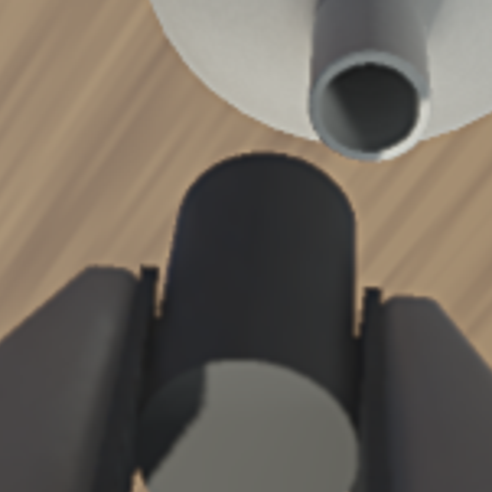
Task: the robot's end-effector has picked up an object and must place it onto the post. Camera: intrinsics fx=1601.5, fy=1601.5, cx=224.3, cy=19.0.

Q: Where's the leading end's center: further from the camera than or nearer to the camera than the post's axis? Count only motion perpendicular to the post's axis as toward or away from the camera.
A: further

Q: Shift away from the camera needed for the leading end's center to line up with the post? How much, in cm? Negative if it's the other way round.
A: -0.66

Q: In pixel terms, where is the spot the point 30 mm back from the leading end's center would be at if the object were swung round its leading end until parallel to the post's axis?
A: (246, 452)

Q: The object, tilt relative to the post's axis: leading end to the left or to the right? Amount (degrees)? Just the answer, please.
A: 0 degrees

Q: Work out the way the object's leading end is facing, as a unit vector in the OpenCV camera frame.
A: [0.07, -0.41, 0.91]

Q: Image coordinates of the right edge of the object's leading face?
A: (357, 233)

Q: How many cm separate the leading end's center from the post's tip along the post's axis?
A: 1.13 cm

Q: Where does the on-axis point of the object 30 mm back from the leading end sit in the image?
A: (245, 451)

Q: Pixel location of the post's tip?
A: (369, 108)

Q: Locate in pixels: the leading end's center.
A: (266, 229)

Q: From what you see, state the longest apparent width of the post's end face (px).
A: 125 px

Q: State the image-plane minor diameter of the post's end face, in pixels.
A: 110 px

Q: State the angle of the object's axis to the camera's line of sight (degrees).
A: 32 degrees

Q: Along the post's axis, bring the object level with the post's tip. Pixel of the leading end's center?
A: (272, 166)
